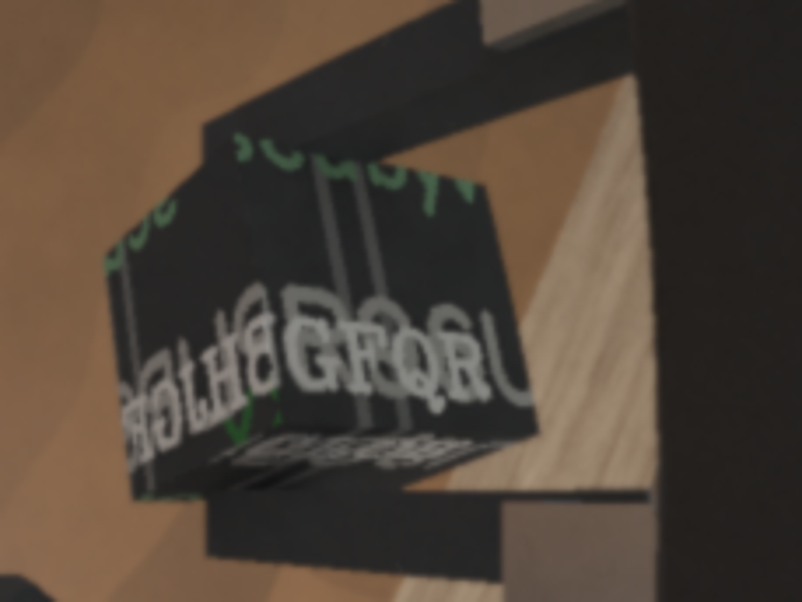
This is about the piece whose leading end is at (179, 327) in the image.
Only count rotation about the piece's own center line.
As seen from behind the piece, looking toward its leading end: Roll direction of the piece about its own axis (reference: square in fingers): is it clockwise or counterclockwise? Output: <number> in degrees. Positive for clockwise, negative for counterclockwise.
14

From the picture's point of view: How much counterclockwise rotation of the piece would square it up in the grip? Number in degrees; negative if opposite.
-14

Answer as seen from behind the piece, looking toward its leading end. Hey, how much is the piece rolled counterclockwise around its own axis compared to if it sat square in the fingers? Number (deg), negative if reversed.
-14

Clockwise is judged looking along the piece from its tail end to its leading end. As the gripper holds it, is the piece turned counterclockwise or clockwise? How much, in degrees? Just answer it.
clockwise, 14°
